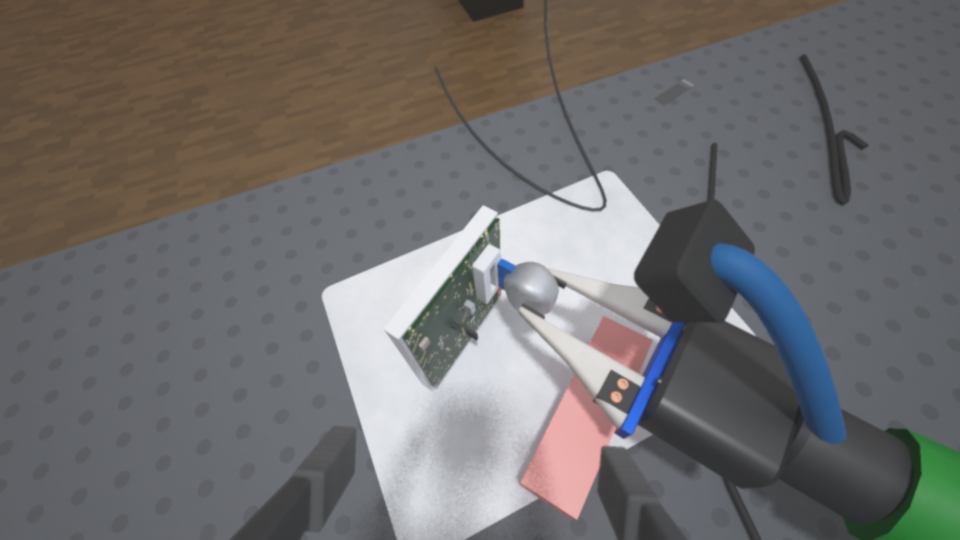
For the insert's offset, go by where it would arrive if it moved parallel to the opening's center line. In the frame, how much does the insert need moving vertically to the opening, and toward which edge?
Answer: 5 mm, toward the bottom edge
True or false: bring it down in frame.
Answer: True
